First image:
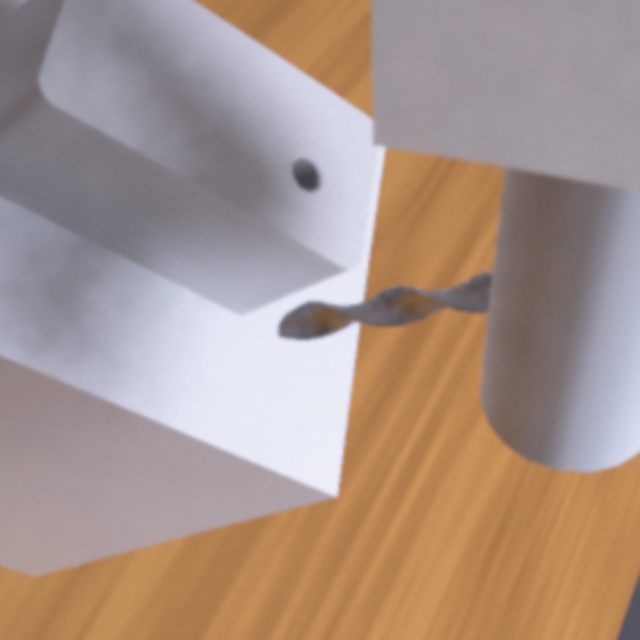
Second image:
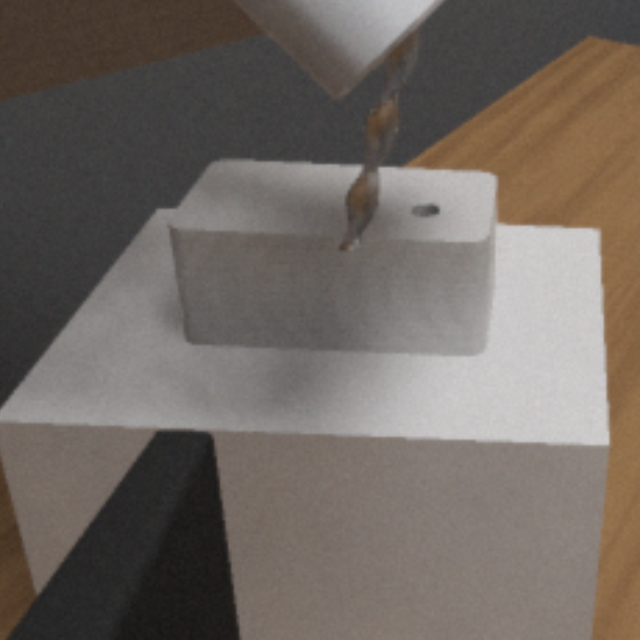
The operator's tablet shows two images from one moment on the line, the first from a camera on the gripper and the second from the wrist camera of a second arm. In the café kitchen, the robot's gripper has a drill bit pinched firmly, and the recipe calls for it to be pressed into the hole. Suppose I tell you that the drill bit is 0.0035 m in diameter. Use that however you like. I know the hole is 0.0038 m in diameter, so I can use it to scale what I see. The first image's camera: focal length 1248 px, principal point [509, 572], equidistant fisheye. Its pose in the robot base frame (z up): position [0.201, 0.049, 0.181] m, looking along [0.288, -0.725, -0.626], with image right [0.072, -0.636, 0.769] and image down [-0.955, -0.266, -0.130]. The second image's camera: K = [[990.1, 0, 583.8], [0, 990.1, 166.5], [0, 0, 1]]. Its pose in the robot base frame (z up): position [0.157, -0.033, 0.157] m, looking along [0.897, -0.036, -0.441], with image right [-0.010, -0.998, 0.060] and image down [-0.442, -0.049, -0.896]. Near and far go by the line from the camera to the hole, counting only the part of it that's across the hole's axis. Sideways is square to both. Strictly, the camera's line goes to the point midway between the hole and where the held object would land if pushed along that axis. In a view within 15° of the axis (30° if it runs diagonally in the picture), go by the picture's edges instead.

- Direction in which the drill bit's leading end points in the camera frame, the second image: [-0.31, 0.84, 0.44]
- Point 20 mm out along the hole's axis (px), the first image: [449, 103]
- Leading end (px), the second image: [350, 244]
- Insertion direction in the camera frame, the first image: [-0.77, 0.13, 0.63]
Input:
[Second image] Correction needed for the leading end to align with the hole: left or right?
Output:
Right
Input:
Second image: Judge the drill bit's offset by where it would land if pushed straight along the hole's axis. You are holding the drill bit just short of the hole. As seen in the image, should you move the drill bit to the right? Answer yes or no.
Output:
Yes
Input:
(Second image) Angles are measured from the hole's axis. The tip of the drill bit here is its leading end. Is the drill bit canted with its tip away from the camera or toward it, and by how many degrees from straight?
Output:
Tip away from the camera, 4°
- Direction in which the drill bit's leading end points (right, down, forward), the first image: [-0.90, 0.04, 0.43]
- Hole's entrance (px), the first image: [307, 173]
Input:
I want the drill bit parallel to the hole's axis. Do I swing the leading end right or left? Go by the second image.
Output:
Right
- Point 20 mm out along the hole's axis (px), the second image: [423, 69]
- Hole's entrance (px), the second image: [425, 208]
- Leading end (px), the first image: [285, 324]
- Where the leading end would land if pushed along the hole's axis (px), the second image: [353, 301]
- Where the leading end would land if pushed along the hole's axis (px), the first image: [233, 346]
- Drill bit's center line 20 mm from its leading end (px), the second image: [391, 85]
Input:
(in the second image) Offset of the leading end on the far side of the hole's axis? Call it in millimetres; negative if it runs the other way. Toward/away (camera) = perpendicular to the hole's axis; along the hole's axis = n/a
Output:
-21.4
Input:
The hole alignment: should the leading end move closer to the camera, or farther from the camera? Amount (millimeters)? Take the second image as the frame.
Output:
Farther, 21.4 mm
